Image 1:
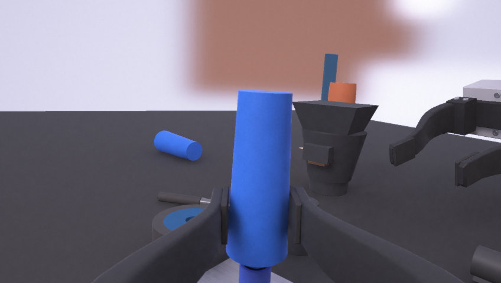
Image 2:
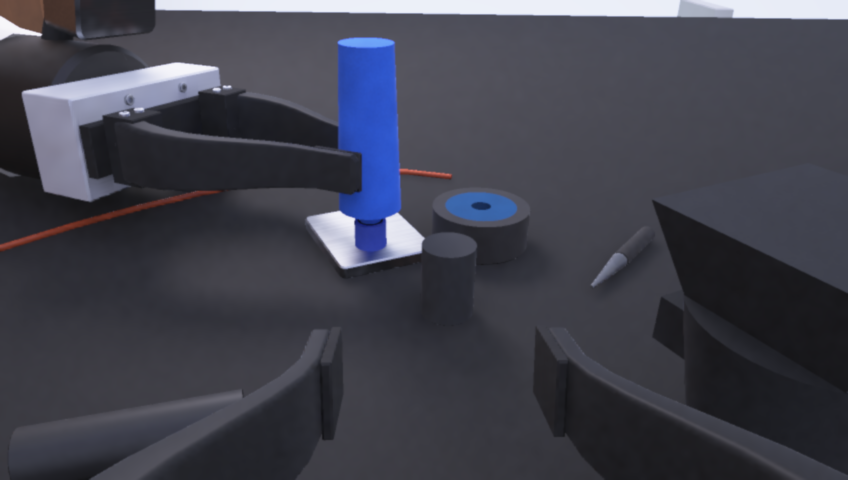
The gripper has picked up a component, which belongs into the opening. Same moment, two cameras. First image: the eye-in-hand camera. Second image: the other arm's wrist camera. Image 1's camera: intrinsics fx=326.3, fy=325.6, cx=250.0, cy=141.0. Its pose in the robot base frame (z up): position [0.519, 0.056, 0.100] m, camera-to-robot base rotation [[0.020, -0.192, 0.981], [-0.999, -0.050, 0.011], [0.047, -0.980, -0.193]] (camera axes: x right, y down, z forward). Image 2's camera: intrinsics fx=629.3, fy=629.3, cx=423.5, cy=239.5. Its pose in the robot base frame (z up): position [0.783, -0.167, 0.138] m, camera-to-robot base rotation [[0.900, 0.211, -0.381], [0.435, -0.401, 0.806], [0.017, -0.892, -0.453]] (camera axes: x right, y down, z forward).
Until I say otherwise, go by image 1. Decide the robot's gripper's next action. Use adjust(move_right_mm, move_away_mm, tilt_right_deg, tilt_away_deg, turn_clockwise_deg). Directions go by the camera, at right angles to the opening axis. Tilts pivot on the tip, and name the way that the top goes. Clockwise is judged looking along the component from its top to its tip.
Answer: adjust(-0.2, -0.1, 0, 0, 0)
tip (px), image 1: (255, 262)
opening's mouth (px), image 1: (255, 263)
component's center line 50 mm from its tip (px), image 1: (261, 155)
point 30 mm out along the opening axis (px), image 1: (259, 200)
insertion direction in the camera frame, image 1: [-0.05, 0.98, 0.19]
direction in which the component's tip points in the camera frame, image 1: [-0.05, 0.98, 0.19]
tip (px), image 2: (370, 219)
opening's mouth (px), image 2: (370, 219)
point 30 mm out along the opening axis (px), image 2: (368, 155)
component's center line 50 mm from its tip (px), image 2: (367, 109)
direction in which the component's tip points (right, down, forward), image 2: [-0.02, 0.89, 0.45]
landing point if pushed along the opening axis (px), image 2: (370, 220)
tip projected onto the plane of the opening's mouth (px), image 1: (255, 263)
